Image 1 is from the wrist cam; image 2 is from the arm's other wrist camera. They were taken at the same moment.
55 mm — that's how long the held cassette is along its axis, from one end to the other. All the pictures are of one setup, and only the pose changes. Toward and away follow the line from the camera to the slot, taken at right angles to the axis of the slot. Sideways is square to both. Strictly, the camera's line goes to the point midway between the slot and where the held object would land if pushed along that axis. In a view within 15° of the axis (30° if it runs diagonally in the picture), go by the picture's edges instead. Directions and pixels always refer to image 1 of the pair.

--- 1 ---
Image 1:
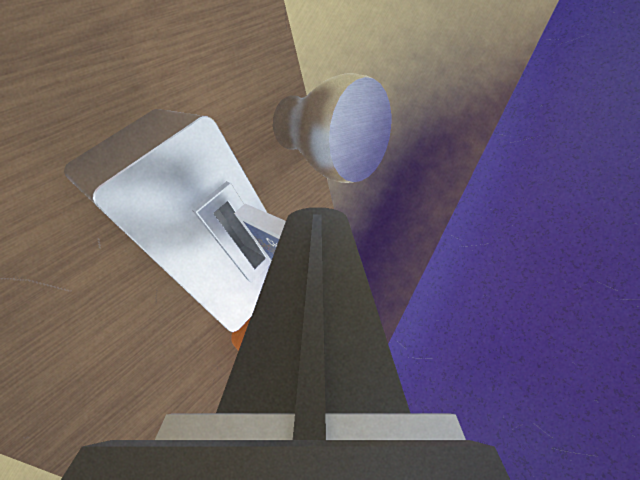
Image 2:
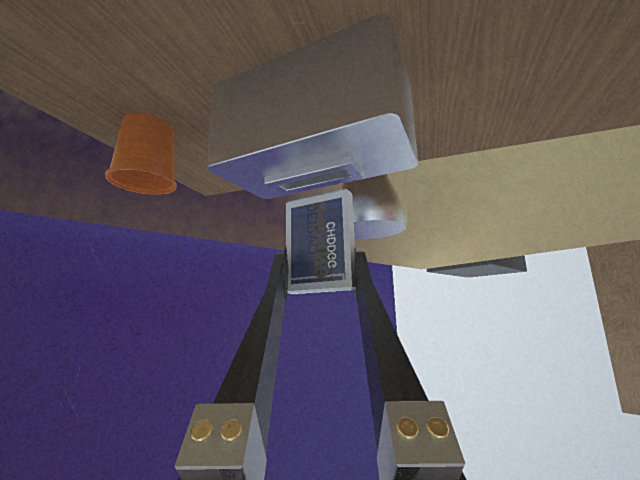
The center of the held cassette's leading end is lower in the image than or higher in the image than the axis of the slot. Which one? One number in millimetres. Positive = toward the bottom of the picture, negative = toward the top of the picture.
-4.5

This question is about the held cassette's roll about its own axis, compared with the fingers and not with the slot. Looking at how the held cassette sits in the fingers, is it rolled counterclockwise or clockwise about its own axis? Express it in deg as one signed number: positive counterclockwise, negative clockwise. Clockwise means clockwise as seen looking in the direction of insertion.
28

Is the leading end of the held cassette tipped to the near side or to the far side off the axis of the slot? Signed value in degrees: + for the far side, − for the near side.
0

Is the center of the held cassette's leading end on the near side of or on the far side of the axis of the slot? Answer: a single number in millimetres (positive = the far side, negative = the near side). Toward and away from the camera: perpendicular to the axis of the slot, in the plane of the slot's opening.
1.8
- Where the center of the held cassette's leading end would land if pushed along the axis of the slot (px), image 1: [249, 231]
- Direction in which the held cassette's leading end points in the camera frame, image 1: [-0.71, -0.32, 0.63]
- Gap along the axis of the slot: 7.9 mm

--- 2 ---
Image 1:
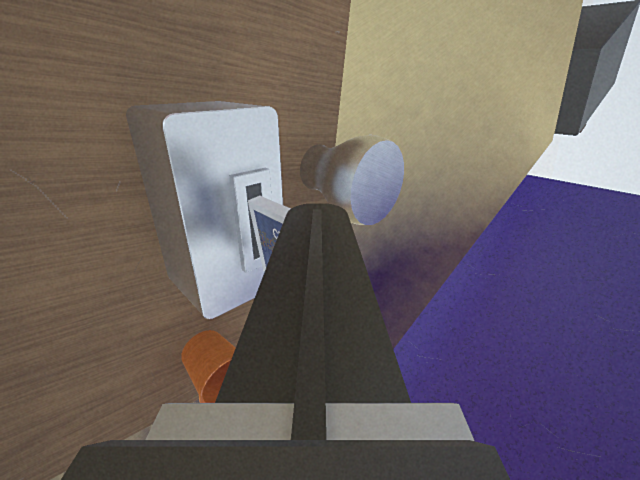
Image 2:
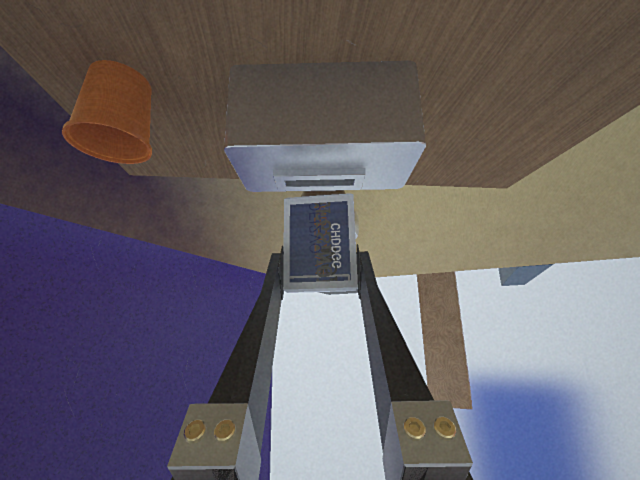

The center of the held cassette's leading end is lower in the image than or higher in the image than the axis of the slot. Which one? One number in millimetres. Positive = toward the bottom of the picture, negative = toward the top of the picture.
4.4

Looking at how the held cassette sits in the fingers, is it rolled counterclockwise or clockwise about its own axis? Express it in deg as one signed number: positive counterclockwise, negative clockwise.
6

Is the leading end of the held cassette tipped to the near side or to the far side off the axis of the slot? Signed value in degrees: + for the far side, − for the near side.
0

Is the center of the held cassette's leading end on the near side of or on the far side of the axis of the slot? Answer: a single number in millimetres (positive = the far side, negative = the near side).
-4.4
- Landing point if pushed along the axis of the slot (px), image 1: [247, 227]
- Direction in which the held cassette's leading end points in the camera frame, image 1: [-0.69, -0.33, 0.65]
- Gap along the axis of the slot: 11.9 mm
